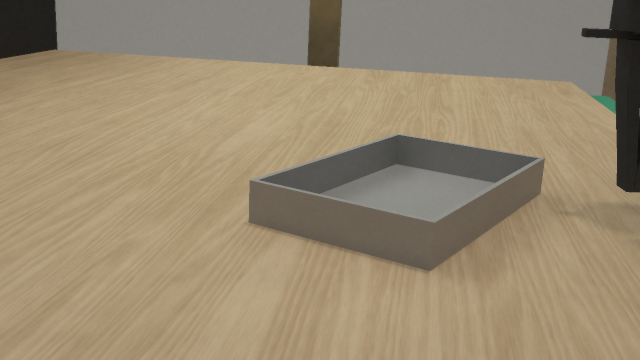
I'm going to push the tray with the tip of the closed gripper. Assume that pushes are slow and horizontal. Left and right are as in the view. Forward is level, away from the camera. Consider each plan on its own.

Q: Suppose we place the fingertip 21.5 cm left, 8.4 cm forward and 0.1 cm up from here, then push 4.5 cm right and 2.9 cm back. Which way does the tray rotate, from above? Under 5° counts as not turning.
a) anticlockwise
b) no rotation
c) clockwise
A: c

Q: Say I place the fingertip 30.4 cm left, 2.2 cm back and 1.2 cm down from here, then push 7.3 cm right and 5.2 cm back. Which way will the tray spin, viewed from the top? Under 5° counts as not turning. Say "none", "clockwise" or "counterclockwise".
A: counterclockwise

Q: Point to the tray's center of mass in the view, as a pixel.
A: (409, 196)
